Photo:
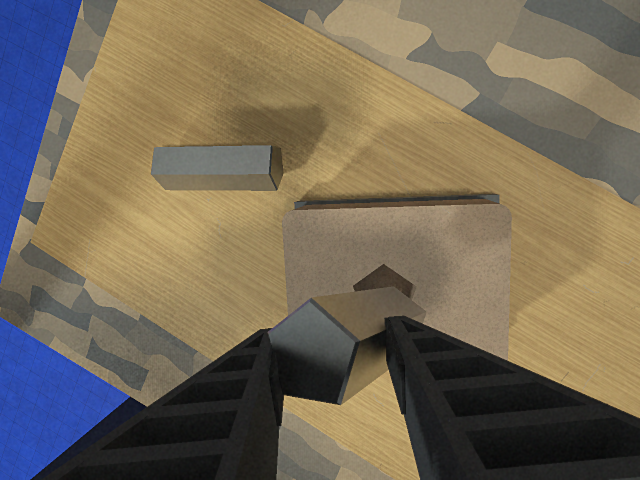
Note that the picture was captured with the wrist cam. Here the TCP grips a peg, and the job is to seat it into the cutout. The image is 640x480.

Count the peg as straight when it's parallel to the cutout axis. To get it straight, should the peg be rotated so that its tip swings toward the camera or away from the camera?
Toward the camera
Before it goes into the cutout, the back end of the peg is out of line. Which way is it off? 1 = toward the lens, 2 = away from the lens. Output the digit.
1
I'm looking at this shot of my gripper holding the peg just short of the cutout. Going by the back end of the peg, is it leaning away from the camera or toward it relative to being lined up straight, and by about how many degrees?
Toward the camera, 12°
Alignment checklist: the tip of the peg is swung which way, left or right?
right
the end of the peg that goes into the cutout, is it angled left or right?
right
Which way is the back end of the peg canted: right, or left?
It's canted left.
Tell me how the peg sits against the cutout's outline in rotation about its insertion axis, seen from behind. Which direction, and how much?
Counterclockwise, 2 degrees
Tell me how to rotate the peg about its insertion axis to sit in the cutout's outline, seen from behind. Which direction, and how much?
Clockwise, 2 degrees
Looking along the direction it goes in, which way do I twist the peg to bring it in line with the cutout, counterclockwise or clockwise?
Twist it 2° clockwise.
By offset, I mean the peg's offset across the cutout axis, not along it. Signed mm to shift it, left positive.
5.6 mm
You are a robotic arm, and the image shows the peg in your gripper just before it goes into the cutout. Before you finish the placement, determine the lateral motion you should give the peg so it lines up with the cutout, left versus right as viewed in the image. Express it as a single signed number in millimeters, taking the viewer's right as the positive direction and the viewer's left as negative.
-5.6 mm
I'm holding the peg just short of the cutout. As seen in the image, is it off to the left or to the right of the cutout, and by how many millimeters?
To the right, 5.6 mm
